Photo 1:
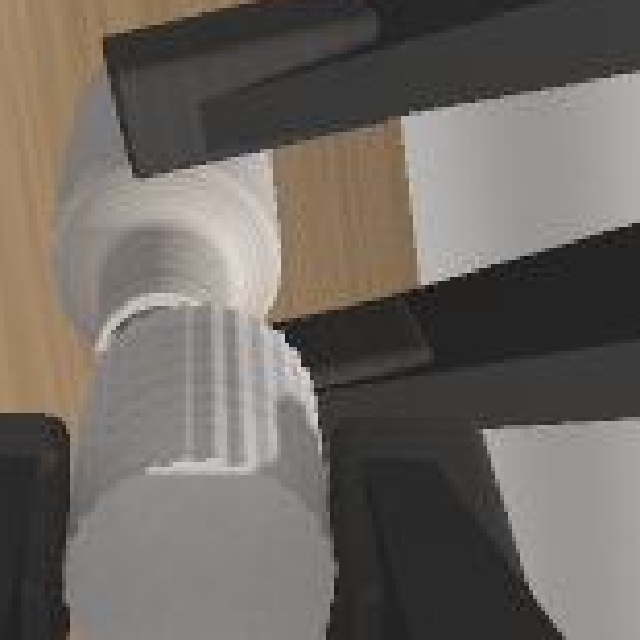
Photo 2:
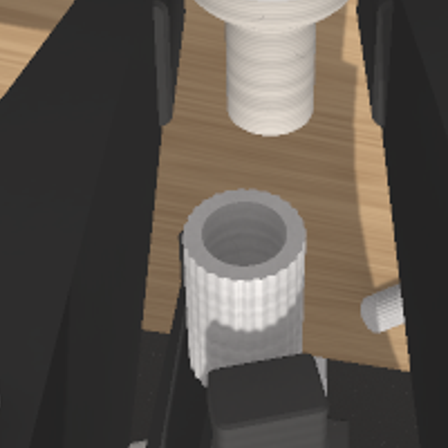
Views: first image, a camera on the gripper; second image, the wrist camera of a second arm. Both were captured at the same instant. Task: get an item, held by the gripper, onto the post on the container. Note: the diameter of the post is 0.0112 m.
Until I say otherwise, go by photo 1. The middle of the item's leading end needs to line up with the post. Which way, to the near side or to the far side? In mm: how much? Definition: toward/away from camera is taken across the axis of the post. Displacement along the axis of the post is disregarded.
far side, 4.1 mm
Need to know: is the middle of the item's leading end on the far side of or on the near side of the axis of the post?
near side
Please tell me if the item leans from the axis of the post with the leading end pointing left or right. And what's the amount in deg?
0°
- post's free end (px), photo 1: [162, 358]
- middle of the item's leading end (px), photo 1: [198, 411]
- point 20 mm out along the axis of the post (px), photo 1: [158, 465]
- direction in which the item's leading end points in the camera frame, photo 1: [0.02, -0.45, 0.89]
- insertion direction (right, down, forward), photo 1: [0.02, -0.45, 0.89]
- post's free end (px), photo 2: [270, 107]
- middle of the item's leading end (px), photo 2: [244, 232]
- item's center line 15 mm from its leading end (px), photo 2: [245, 305]
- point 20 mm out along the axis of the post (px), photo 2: [269, 216]
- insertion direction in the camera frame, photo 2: [0.00, -0.83, -0.56]
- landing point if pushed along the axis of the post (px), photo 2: [243, 126]
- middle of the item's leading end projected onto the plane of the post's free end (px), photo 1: [197, 311]
